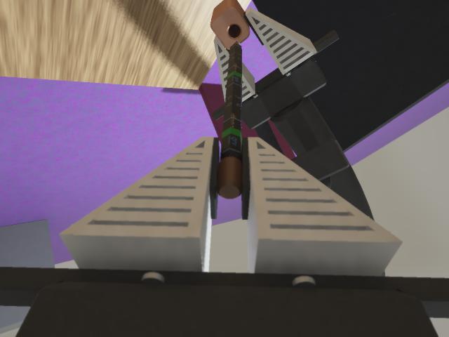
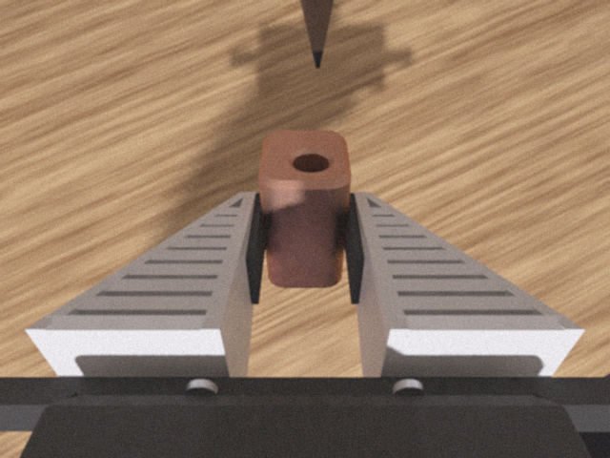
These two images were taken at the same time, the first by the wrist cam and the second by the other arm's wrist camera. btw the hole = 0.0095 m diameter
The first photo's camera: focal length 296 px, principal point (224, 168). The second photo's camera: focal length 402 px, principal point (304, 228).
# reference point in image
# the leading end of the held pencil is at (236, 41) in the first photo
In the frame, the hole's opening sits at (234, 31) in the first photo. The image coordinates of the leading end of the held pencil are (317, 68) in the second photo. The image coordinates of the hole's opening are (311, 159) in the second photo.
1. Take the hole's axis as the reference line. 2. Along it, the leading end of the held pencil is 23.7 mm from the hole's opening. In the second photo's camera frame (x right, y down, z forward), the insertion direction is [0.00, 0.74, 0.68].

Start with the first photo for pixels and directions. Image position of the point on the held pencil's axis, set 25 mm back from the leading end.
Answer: (235, 55)
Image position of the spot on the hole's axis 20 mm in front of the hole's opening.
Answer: (234, 40)
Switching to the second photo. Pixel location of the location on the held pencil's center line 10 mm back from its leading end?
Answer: (317, 17)
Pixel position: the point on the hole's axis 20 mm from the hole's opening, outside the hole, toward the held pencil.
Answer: (311, 83)
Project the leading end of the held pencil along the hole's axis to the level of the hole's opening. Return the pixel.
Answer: (315, 161)
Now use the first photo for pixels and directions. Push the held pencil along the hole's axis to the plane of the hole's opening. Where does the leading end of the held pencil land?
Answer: (236, 31)
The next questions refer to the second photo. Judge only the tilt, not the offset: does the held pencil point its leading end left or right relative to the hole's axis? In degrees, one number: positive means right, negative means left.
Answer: 2
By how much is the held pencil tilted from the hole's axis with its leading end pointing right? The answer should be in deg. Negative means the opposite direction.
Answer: 2
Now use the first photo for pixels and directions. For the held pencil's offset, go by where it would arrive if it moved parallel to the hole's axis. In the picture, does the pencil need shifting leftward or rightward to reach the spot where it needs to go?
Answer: It needs shifting leftward.
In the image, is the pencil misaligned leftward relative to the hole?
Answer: No
